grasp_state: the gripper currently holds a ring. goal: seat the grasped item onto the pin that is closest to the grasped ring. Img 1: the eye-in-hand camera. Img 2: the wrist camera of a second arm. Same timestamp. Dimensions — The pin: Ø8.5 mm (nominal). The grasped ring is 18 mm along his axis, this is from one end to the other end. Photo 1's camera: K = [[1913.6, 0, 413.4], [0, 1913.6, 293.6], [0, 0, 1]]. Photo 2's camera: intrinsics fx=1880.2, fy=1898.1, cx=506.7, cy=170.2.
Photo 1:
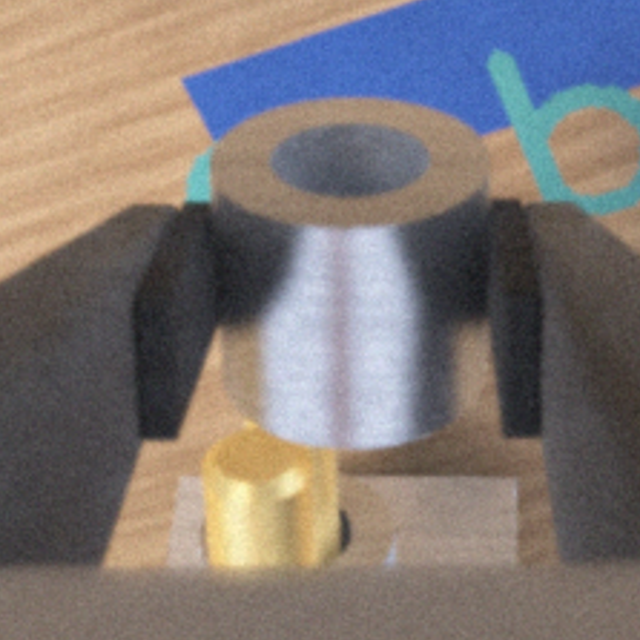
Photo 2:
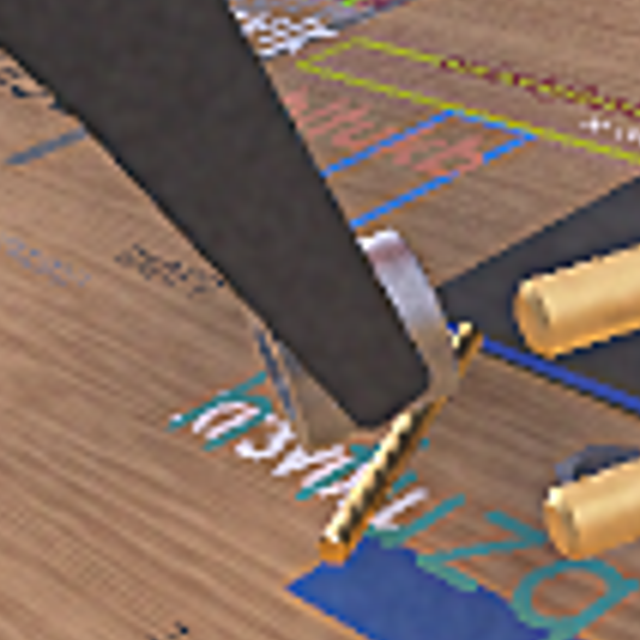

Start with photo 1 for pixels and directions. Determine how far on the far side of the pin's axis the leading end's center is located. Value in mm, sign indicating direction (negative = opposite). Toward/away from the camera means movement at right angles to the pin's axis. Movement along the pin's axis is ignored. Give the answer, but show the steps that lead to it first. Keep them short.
Photo 1: leading end at [354, 373], pin at [256, 455]
Photo 2: leading end at [422, 310], pin at [527, 322]
Let g be the gap along the axis, d the offset away from photo 1's camera, and s the offset to the right in photo 1
s ≈ 7.6 mm
In photo 1 it looks 5.3 mm out along the axis: 0.74 g + 0.67 d - 0.02 s = 5.3
In photo 2 it looks -4.8 mm across the axis (down is positive): 0.91 d - 0.41 s = -4.8
Solving: g = 9.0 mm, d = -1.9 mm
Final answer: -1.9
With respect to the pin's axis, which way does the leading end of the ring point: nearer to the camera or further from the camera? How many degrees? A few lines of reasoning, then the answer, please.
Leading end at [354, 373]
10 mm back along its center line: [352, 254]
If it were straight, that would be at [350, 263]
The difference has a component of 9.0 px further from the camera
At about 8.61 px/mm, that's 9.0 / 8.61 = 1.0 mm
Its back end leans asin(1.0 / 10) = 6° that way, so its leading end points nearer to the camera
Final answer: Nearer, 6 deg
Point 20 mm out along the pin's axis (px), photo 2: [354, 379]
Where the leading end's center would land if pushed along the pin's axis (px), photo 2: [498, 286]
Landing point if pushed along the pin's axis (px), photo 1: [357, 465]
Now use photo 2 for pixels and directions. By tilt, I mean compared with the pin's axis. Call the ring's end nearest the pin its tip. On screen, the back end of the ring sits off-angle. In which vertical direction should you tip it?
Up
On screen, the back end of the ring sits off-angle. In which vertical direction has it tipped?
Down
